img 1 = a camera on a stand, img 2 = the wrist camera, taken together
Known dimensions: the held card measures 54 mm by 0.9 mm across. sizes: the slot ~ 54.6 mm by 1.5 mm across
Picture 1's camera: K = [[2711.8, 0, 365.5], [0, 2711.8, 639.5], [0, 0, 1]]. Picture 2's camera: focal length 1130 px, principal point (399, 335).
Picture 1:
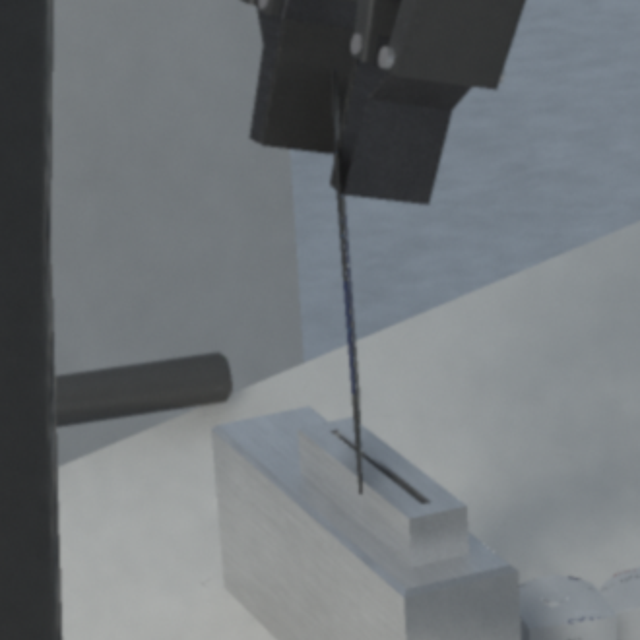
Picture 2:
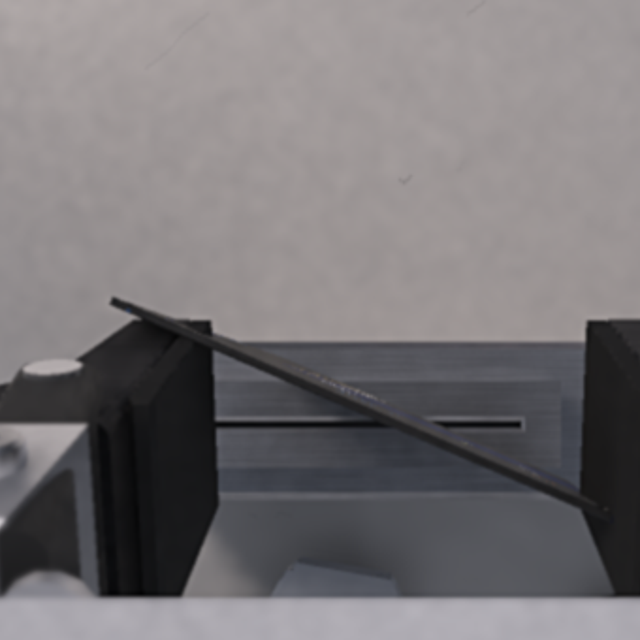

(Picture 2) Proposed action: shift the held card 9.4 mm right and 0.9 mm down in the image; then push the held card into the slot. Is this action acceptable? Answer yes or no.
No. That move goes the wrong way. Swing the held card's back end 5 deg right and 3 deg down in the image, pivoting on its leading end. Turn it 23 deg counterclockwise, as seen from its back end. Shift the held card 9.4 mm left and 0.9 mm down in the image. Then push it straight in.
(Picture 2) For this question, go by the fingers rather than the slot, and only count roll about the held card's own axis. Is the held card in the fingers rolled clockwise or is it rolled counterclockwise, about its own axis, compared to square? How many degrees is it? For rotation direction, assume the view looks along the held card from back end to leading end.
Clockwise, 23 deg
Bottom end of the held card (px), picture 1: (359, 442)
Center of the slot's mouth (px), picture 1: (379, 465)
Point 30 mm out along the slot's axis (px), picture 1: (372, 349)
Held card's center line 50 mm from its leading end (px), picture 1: (345, 255)
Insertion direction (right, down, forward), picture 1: [0.05, 0.90, 0.43]
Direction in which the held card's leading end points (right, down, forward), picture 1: [0.06, 0.85, 0.52]
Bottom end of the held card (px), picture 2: (420, 419)
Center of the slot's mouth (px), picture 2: (366, 424)
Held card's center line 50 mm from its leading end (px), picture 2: (391, 413)
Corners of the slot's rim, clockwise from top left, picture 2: (216, 420), (517, 420), (517, 428), (216, 428)
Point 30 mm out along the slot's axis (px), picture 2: (361, 433)
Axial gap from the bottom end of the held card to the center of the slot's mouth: 3.0 mm
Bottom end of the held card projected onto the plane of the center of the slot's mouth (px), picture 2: (420, 419)
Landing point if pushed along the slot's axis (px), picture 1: (360, 454)
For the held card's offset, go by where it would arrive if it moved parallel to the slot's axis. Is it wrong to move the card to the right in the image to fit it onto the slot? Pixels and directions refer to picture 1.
No
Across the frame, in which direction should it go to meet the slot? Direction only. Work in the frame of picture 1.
right
